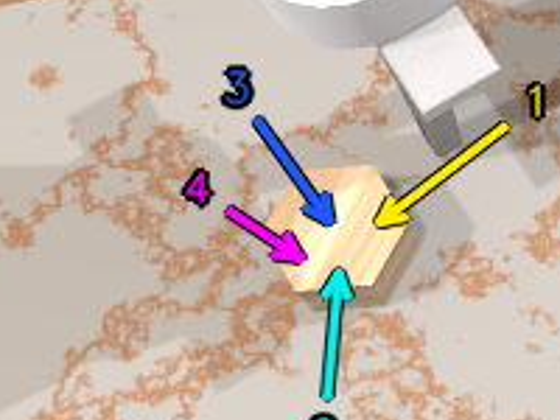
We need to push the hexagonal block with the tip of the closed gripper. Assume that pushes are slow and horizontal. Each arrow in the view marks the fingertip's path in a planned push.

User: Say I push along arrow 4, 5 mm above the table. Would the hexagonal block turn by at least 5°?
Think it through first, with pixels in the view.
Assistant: The push goes from (229, 211) to (299, 257).
In the view, it goes mostly right.
The center of mass is at (342, 238). Projected to the push's height, it's at (347, 244).
The push's line passes below the center of mass.
Pushing right, below the center of mass, turns it counterclockwise.
Answer: Yes.
